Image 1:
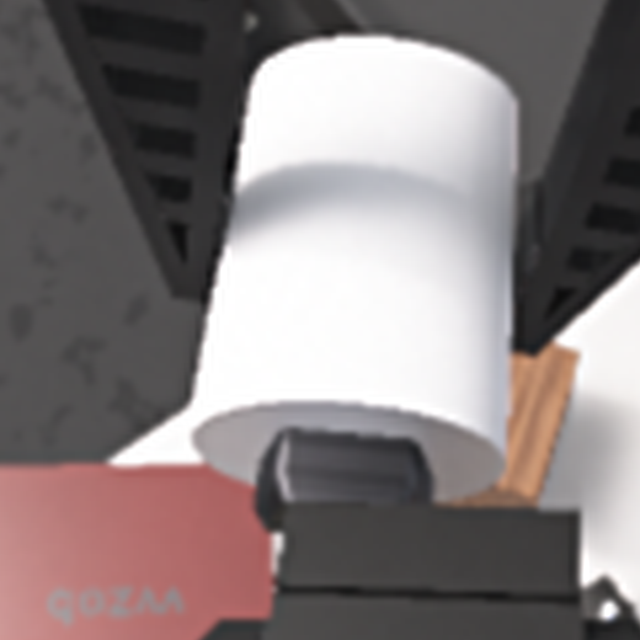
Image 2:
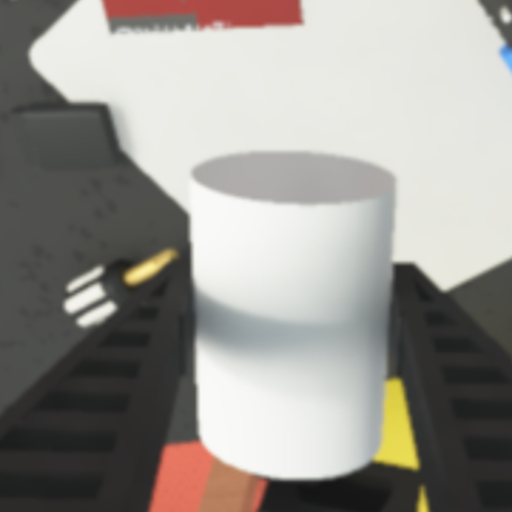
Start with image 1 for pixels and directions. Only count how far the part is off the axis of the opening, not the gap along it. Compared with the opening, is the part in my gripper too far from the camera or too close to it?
It's too far from the camera.
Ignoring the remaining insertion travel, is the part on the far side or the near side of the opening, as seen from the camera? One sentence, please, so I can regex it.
It is on the far side.
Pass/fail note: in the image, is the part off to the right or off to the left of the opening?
Off to the left
